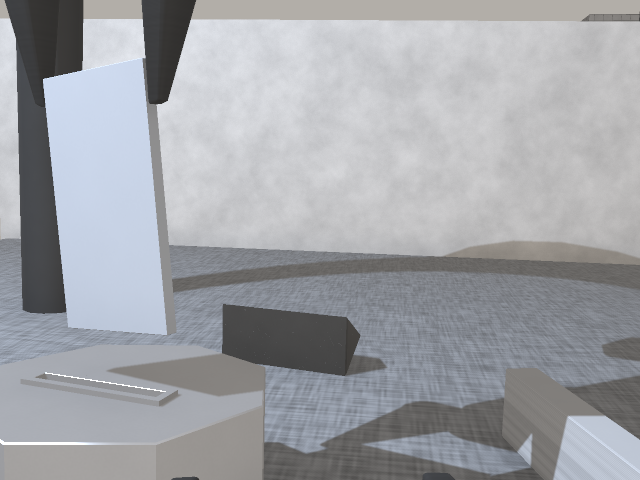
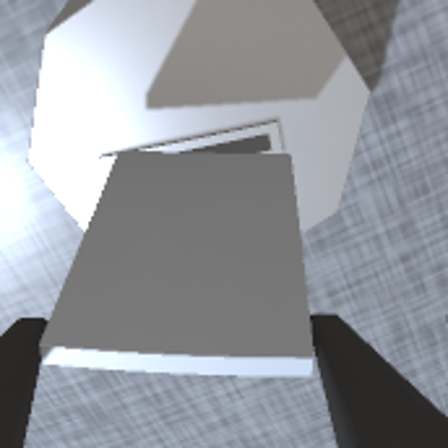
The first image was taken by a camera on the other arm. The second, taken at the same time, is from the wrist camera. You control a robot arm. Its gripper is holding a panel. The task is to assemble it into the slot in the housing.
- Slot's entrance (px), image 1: x=98, y=384
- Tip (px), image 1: x=120, y=330
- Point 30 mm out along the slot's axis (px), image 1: x=97, y=305
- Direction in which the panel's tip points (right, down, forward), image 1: [0.07, 0.99, 0.08]
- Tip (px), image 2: x=204, y=159
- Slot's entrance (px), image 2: x=191, y=158
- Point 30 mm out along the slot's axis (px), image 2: x=193, y=196
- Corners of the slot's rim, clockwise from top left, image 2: x=110, y=165, x=268, y=133, x=271, y=149, x=114, y=181
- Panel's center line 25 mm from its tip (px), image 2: x=199, y=196
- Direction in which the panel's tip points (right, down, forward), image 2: [0.08, -0.29, 0.96]
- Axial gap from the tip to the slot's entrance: 19.7 mm
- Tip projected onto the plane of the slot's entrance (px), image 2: x=201, y=136
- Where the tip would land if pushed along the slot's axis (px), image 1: x=120, y=380
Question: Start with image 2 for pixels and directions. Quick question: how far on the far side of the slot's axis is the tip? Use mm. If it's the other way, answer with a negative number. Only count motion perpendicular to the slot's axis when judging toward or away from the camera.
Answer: -7.3
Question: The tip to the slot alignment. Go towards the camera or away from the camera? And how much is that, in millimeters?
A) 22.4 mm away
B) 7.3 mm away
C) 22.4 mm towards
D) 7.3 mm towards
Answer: B
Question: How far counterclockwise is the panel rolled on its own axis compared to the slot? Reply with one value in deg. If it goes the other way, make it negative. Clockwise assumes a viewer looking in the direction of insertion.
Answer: -12
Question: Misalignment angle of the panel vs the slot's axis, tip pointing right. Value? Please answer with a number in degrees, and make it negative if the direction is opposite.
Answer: 6
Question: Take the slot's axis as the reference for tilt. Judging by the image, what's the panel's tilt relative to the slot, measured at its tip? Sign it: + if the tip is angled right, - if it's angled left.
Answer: 6°
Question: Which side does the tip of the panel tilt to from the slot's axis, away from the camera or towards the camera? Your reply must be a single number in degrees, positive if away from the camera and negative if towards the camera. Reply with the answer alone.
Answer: -1
